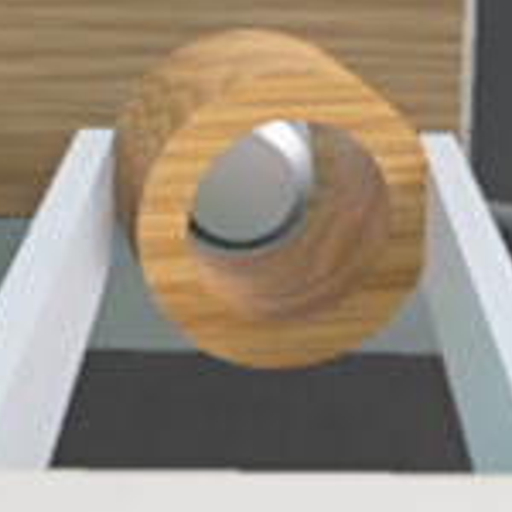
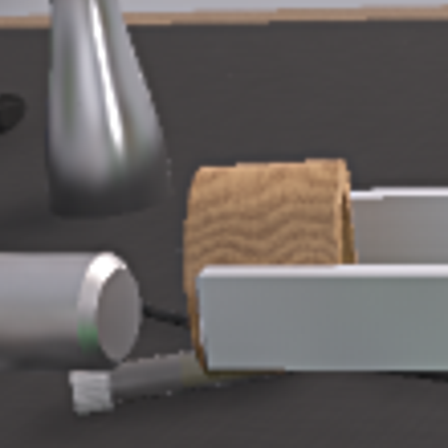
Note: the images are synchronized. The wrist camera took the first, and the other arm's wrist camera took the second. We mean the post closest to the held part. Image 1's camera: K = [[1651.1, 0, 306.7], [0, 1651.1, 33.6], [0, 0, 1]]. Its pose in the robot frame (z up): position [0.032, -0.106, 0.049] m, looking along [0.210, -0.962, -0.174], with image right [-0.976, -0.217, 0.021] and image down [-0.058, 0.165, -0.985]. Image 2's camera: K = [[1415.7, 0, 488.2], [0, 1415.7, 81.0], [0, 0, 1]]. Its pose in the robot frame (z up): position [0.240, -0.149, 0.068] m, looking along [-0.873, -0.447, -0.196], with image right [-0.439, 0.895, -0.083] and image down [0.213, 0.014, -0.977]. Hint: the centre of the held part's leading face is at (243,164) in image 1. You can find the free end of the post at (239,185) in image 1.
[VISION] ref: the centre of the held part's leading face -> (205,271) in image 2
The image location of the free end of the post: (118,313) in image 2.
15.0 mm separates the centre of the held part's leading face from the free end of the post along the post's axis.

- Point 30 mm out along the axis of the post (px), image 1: (233,260)
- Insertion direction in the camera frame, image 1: [-0.02, -0.17, 0.98]
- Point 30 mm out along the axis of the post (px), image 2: (302,313)
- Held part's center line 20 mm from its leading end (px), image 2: (337,263)
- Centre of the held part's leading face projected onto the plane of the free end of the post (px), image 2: (115,271)
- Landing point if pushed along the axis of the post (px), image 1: (245,133)

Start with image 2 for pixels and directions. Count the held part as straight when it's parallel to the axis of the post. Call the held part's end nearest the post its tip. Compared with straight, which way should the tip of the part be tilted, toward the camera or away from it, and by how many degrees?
Away from the camera, 14°

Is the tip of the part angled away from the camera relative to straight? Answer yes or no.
no

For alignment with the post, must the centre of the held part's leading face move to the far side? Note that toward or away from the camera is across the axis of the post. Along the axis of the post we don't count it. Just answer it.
Yes

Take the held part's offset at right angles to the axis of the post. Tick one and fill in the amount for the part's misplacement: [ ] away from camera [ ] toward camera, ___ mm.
Toward camera, 1.6 mm

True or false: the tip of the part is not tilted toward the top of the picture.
True

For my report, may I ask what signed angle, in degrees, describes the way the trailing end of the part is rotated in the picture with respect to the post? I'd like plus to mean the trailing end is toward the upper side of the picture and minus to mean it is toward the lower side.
+3°
